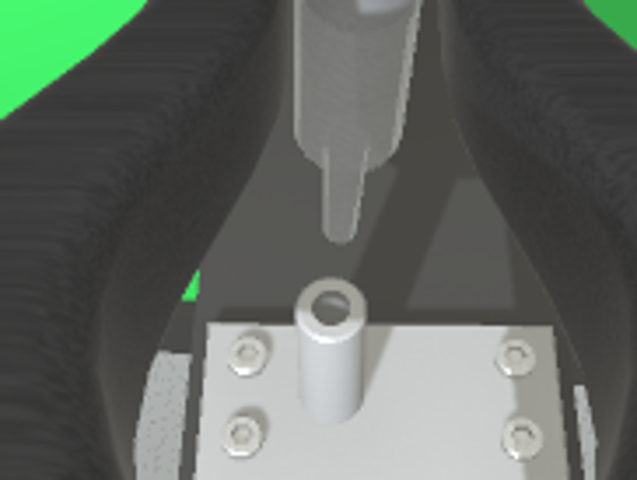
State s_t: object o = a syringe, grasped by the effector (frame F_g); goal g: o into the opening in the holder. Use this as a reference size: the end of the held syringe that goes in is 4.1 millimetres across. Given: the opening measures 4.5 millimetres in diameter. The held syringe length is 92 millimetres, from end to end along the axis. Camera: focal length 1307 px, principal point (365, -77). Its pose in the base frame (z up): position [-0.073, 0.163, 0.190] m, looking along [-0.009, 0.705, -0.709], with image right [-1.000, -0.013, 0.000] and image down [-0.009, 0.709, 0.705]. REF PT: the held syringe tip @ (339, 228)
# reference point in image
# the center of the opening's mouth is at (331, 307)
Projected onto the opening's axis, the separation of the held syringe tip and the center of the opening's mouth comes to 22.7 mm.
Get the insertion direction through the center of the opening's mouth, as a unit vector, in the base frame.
[0.00, 1.00, 0.00]
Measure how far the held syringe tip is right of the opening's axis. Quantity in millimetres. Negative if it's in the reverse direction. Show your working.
Tip at (339, 228), opening at (331, 307)
Gap along the axis ≈ 22.7 mm
Pushed straight in, it lands at (340, 338)
Its miss has a component of 8.9 px right
Scale that way ≈ 8.78 px/mm
Offset = 8.9 / 8.78 = 1.0 mm
=> 1.0
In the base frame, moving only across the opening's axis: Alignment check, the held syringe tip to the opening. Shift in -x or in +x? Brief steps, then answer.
Move right ≈ -1.0 mm, along [-1.00, 0.00, -0.02]
Move away from the camera ≈ 3.7 mm, along [0.02, 0.00, -1.00]
x: -1.0 × -1.0 + 3.7 × 0.02 = 1.1 mm
=> +x
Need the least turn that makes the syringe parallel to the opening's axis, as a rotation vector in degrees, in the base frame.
[8, 0, 2]
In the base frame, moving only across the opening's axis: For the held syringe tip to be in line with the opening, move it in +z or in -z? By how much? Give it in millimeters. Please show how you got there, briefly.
Move right ≈ -1.0 mm, along [-1.00, 0.00, -0.02]
Move away from the camera ≈ 3.7 mm, along [0.02, 0.00, -1.00]
z: -1.0 × -0.02 + 3.7 × -1.0 = -3.7 mm
=> -z, 3.7 mm
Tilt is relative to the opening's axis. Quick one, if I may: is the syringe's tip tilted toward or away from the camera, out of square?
Away
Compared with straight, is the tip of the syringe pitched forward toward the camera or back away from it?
The tip is pitched back away from the camera.
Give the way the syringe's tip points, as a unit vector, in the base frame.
[0.03, 0.99, -0.15]
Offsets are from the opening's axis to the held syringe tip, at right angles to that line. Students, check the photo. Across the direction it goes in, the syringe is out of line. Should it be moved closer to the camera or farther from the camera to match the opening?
Farther
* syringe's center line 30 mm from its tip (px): (351, 78)
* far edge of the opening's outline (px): (330, 290)
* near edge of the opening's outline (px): (331, 326)
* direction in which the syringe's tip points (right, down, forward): [-0.05, 0.60, 0.80]
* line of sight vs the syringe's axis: 24°
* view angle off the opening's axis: 29°
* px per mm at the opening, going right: 8.7
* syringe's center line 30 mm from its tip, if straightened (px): (339, 34)
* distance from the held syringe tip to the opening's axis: 3.9 mm
